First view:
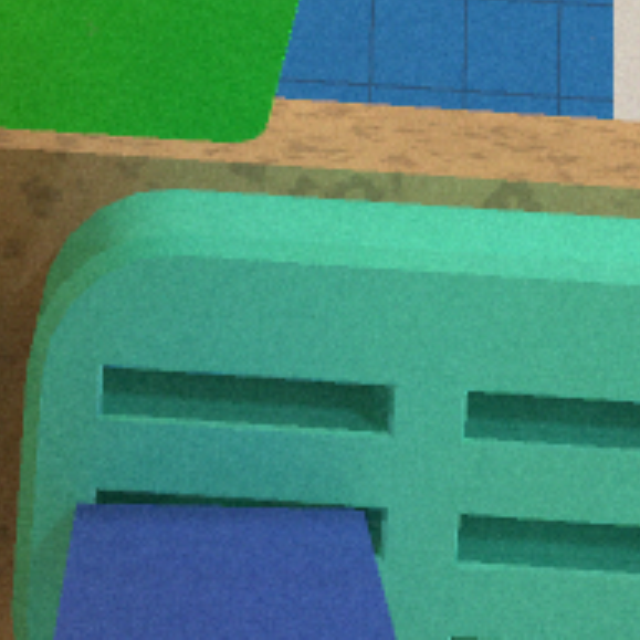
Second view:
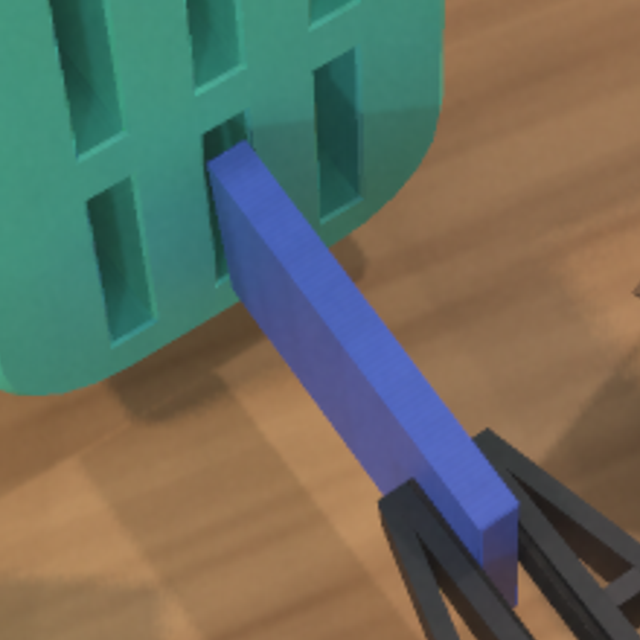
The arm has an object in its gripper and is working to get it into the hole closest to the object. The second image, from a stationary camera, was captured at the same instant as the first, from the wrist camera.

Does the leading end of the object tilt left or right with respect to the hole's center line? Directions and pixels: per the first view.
Right
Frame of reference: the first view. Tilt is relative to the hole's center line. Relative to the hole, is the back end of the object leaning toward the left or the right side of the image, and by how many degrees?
Toward the left side, 2 degrees
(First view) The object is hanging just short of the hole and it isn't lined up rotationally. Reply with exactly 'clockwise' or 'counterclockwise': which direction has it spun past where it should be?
counterclockwise
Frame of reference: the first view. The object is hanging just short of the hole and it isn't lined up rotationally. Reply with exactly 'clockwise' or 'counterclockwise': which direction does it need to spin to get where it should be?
clockwise
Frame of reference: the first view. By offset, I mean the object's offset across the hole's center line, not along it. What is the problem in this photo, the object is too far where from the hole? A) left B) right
A
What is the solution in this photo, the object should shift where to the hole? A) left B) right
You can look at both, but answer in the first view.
B
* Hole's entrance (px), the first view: (237, 524)
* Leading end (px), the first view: (219, 526)
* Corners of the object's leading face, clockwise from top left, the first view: (77, 501), (362, 508), (362, 551), (77, 544)
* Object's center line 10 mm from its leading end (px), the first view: (222, 595)
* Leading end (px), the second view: (237, 215)
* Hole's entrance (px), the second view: (232, 200)
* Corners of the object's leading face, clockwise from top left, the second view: (205, 162), (244, 138), (265, 264), (230, 287)
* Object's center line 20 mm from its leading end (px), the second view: (377, 405)
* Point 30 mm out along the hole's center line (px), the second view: (447, 485)
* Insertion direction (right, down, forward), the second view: [-0.57, -0.71, 0.42]
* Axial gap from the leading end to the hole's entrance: 0.6 mm
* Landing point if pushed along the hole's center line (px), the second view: (233, 210)
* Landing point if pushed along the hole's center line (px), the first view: (218, 522)
